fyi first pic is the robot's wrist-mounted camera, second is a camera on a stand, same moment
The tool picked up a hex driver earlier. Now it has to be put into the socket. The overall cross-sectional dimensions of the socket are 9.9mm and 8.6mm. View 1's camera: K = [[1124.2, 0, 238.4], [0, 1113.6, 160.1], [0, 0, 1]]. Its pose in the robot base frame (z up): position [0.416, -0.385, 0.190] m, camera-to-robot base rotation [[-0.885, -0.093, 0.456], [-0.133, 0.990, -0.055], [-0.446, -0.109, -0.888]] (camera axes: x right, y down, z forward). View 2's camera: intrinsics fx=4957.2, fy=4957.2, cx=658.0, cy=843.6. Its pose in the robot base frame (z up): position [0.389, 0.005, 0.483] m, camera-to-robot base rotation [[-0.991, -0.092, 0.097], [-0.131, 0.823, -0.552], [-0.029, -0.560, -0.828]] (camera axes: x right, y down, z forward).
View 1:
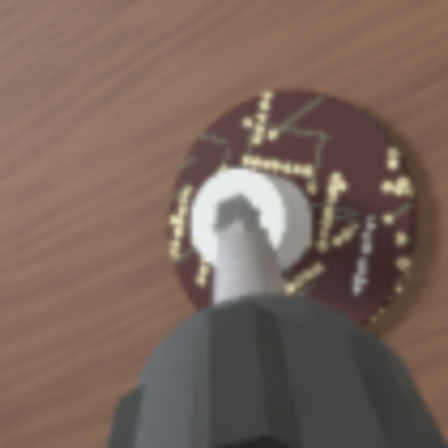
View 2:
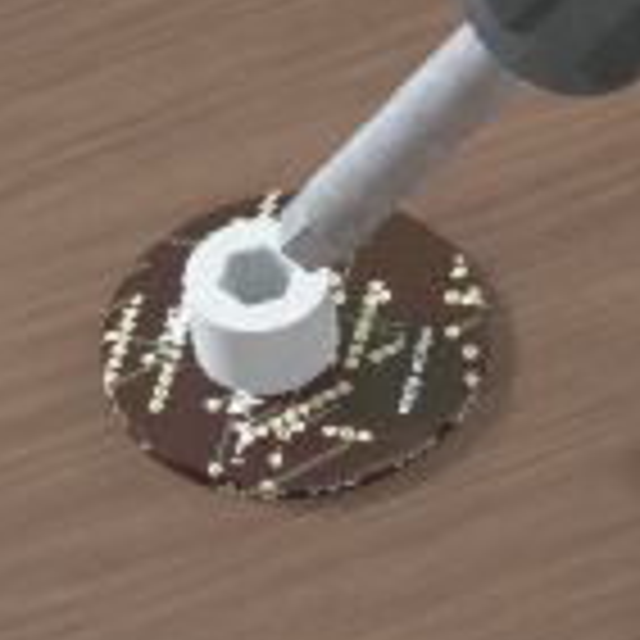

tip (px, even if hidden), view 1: (244, 245)
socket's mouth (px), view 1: (236, 220)
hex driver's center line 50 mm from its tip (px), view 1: (257, 342)
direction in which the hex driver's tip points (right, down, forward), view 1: [-0.02, -0.16, 0.99]
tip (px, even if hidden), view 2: (307, 240)
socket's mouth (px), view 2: (257, 275)
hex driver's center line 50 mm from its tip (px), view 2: (471, 77)
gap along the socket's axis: 12 mm
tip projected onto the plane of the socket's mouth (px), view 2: (316, 304)
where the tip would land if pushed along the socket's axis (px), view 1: (275, 248)

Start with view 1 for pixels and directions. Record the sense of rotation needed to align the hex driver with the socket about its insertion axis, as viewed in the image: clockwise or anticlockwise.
clockwise

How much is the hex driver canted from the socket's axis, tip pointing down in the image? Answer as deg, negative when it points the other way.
-12

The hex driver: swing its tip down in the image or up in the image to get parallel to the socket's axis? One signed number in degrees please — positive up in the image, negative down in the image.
-12

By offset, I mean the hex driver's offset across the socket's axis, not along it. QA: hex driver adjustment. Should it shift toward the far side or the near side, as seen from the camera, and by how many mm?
Far side, 8 mm

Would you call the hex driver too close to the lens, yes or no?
Yes

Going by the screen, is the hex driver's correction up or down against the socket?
The correction is up on the screen.

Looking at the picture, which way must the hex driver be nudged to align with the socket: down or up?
Up

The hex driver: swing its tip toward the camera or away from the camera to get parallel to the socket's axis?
toward

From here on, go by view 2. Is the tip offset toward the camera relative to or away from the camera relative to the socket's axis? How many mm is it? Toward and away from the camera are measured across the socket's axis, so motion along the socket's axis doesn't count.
toward, 6 mm

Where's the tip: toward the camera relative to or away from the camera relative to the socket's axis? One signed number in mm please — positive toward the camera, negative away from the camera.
6
